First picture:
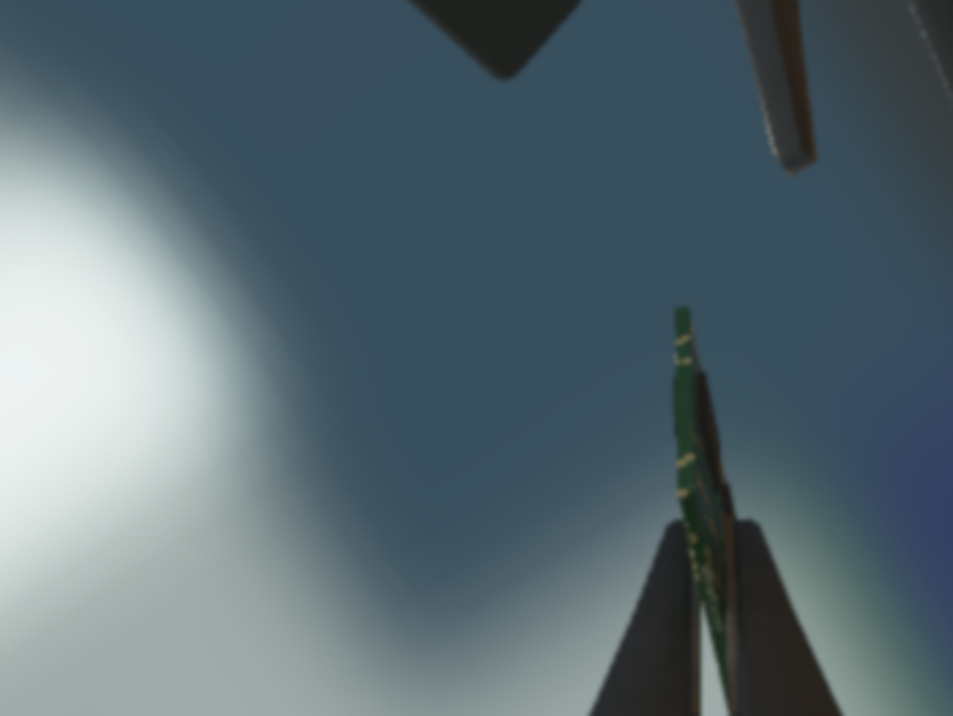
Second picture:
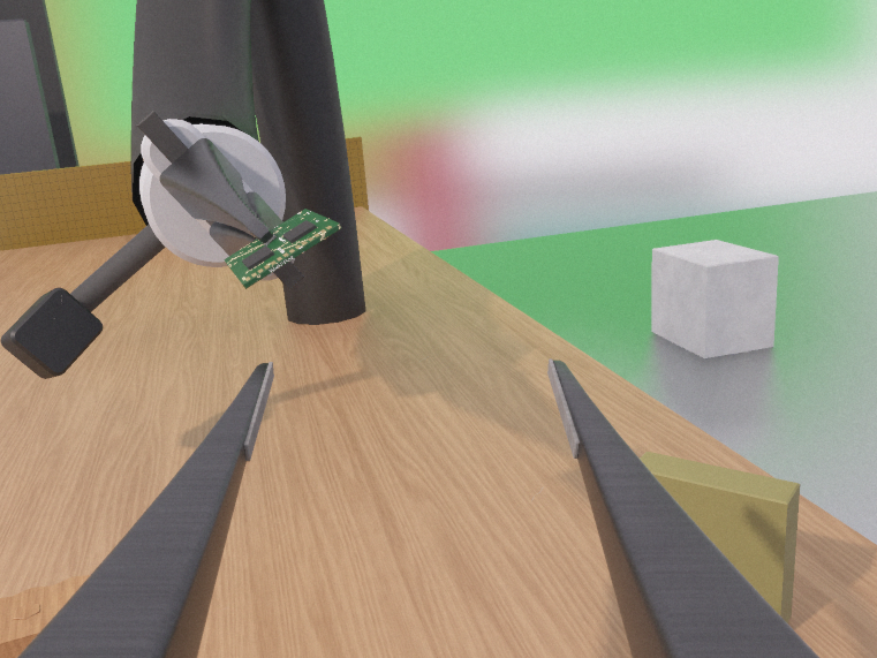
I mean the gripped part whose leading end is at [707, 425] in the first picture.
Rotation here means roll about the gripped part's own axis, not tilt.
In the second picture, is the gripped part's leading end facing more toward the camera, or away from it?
Toward
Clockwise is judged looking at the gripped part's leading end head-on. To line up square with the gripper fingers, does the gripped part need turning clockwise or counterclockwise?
Counterclockwise
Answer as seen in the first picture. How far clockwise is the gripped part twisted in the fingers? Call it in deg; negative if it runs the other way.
-10
